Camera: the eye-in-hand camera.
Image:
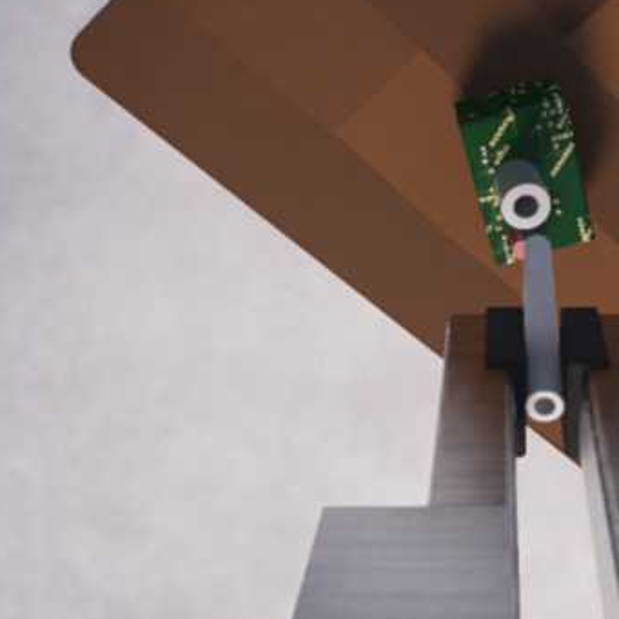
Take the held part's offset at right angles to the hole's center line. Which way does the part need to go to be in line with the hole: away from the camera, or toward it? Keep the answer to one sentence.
It needs to go toward the camera.
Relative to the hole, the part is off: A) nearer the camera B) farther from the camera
B
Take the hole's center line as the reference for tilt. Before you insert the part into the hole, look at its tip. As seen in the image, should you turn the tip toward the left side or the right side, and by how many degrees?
The left side, 9 degrees
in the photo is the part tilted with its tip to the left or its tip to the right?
right
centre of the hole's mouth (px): (526, 206)
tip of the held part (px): (537, 247)
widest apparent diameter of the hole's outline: 26 px
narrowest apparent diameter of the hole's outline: 23 px
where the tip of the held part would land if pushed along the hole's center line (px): (526, 216)
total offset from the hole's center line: 2.8 mm
